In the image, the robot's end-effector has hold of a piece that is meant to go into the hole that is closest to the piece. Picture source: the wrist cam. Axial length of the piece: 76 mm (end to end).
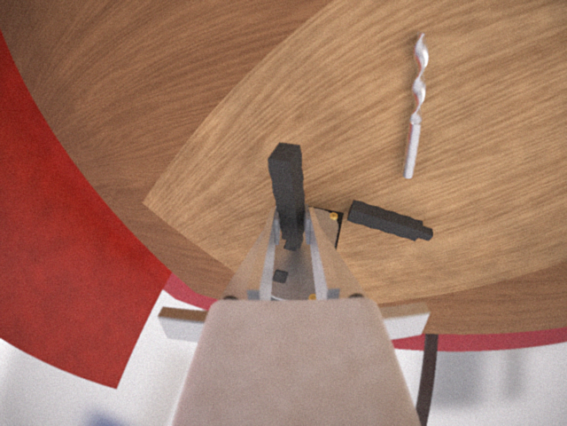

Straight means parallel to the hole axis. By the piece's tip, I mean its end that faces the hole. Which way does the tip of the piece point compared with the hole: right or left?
Right
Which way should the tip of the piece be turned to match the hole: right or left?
Left
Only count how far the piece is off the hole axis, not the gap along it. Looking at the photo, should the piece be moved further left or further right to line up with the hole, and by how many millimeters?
Further left, 3.5 mm
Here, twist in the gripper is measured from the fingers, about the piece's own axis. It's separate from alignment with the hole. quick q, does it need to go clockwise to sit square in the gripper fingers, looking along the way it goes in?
no
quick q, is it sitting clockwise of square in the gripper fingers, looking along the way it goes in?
yes
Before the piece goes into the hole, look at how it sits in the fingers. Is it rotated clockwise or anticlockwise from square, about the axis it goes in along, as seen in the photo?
It's rotated clockwise from square.
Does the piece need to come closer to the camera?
No.
